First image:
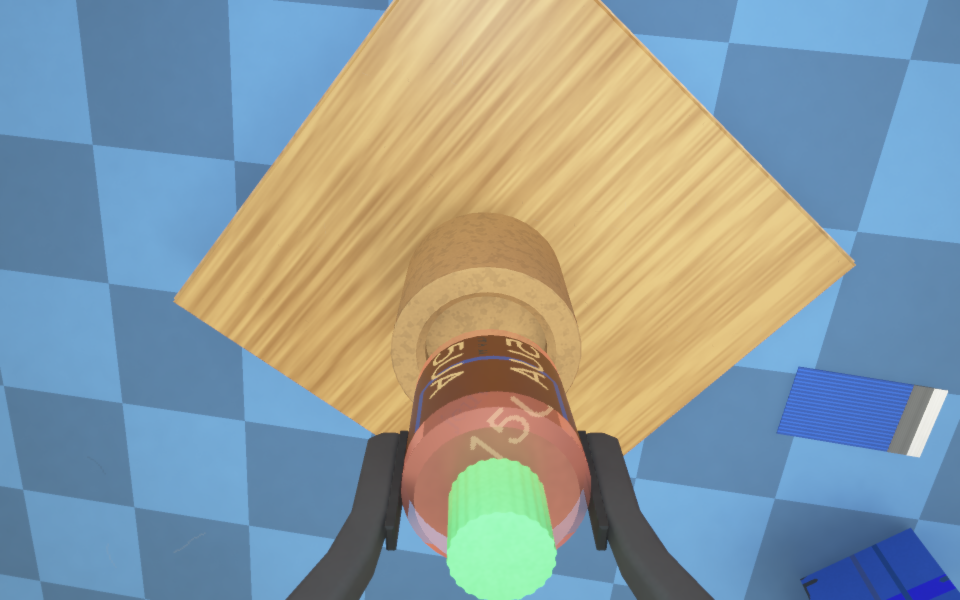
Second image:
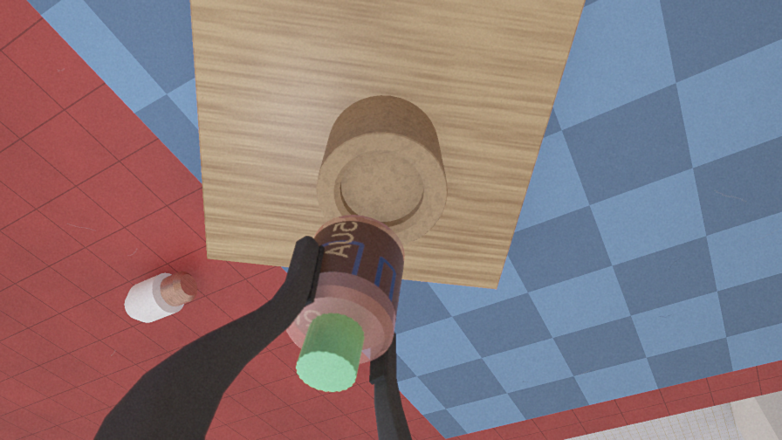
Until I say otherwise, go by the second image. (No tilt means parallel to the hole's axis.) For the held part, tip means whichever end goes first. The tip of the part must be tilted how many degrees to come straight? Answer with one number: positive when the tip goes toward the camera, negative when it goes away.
-4°

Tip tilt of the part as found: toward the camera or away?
As found, the tip is tilted 4° toward the camera.

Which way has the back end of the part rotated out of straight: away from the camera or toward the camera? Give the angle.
Away from the camera, 4°

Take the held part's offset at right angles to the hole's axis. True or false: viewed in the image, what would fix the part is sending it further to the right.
True

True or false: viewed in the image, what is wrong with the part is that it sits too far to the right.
False

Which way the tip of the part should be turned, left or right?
It should be turned to the left.

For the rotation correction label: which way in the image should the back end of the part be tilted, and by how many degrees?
Right, 6°

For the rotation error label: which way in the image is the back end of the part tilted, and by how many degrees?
Left, 6°

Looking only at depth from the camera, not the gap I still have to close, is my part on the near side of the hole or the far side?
It's on the far side.

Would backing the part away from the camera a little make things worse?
Yes
